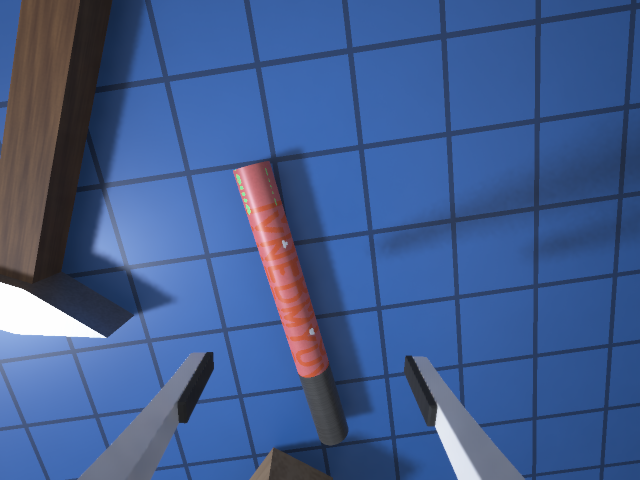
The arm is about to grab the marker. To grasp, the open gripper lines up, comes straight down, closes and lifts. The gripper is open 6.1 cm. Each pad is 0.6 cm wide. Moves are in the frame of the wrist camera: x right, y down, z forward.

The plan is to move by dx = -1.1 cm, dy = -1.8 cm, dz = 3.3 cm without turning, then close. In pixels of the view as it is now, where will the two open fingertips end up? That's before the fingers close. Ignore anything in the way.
[213, 288] and [357, 291]

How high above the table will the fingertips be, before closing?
2.1 cm

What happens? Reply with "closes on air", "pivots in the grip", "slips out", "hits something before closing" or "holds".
closes on air
